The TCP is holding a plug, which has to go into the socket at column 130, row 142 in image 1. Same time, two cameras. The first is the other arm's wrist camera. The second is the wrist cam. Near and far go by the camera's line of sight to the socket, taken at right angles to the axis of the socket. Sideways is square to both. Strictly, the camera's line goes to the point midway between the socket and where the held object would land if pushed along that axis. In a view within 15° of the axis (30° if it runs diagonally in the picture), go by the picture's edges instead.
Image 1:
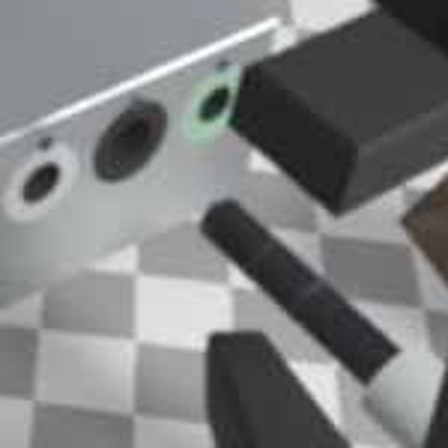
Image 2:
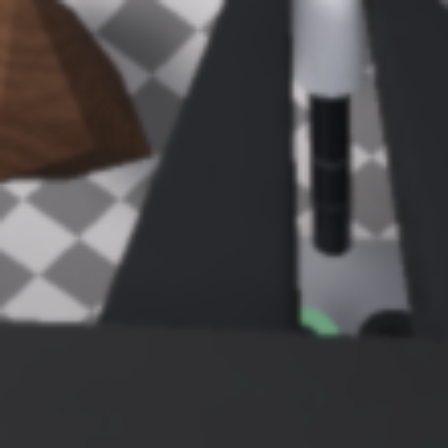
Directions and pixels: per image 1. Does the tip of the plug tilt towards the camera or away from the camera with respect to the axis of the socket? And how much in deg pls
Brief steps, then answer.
If it were straight, the plug would be seen about 61° from end-on
It's seen about 65° from end-on
Its back end leans 65 - 61 = 4° away from the camera, so its tip points towards the camera
Final answer: towards, 4°

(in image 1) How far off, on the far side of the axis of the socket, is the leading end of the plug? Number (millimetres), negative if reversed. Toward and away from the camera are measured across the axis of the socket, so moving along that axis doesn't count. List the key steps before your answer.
Image 1: tip at (212, 212), socket at (130, 142)
Image 2: tip at (332, 246), socket at (399, 345)
Let g be the gap along the axis, d the offset away from image 1's camera, and s the offset downward in image 1
s ≈ 0.3 mm
In image 1 it looks 13.5 mm out along the axis: 0.85 g + 0.53 d = 13.5
In image 2 it looks -10.2 mm across the axis (right is positive): -0.75 d + 0.67 s = -10.2
Solving: g = 7.2 mm, d = 13.9 mm
Final answer: 13.9
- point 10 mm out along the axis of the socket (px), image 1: (186, 187)
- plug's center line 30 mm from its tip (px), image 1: (393, 378)
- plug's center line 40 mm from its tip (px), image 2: (326, 15)
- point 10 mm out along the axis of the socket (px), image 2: (400, 294)
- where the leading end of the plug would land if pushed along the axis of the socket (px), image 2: (332, 281)
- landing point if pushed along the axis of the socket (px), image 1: (174, 181)

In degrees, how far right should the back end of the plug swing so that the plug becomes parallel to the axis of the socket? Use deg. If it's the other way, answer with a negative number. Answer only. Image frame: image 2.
1
